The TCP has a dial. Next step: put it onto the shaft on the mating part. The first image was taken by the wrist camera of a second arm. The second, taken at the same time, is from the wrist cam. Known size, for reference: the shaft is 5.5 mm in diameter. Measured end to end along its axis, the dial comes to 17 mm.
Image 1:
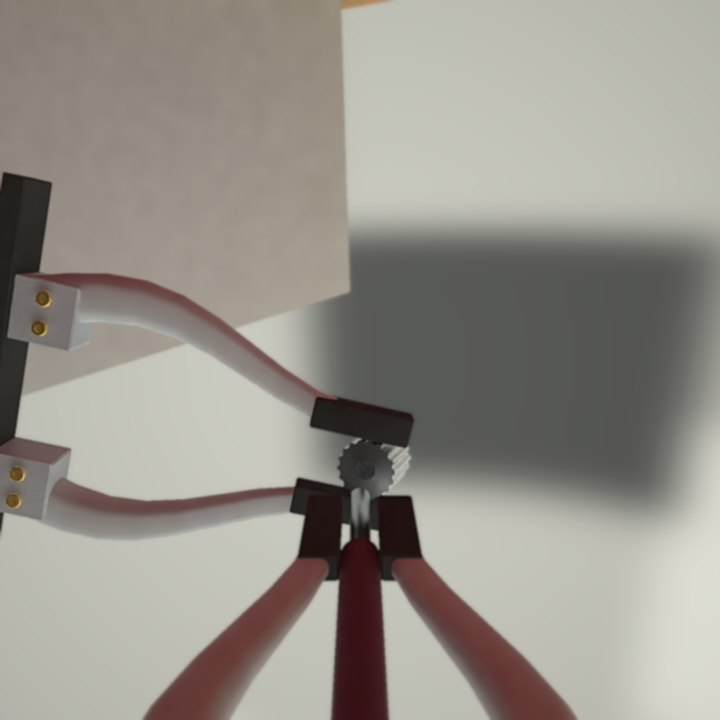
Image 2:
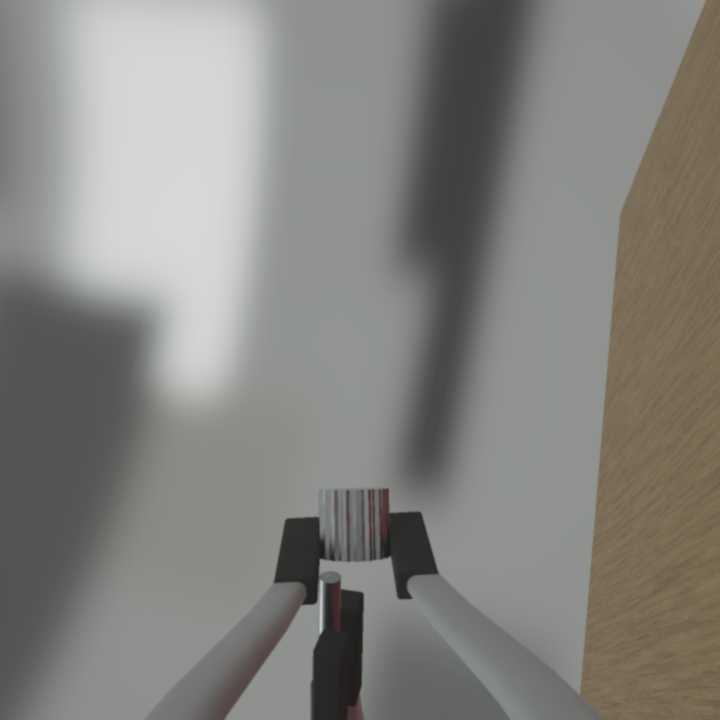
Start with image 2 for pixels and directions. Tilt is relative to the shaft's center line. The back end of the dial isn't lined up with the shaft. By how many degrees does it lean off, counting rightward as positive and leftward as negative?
-2°
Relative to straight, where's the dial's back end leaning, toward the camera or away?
It's leaning away from the camera.
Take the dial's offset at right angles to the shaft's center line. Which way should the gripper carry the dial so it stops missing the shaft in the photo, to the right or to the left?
It should carry it to the left.
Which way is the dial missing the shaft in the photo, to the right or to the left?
It's missing it to the right.
